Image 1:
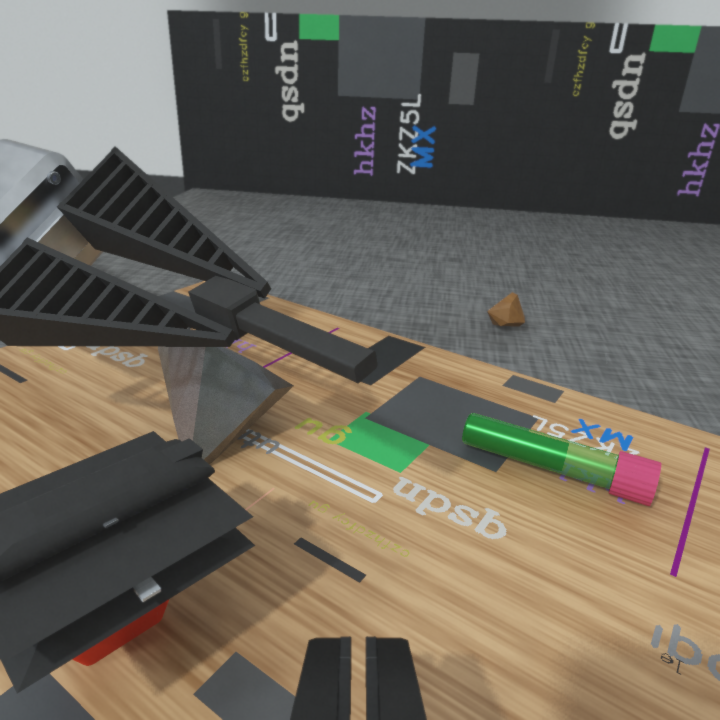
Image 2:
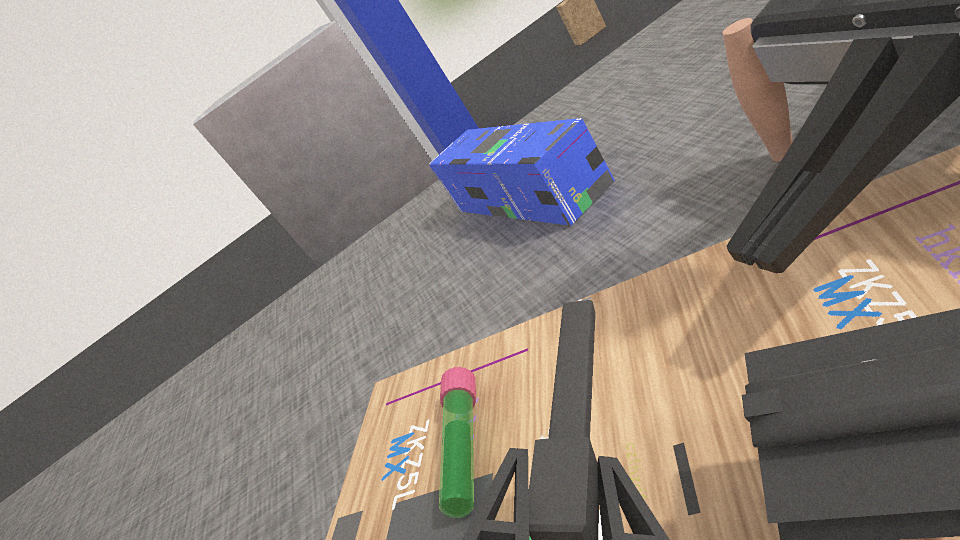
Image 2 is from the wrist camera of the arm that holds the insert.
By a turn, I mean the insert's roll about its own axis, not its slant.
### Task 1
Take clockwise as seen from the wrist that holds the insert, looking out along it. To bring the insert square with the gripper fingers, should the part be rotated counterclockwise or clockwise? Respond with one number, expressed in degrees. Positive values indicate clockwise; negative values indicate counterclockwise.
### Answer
20

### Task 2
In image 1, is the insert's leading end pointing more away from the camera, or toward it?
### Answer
toward

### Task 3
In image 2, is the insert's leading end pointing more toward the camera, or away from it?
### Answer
away

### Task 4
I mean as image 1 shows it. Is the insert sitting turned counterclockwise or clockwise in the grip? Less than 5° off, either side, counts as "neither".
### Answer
clockwise
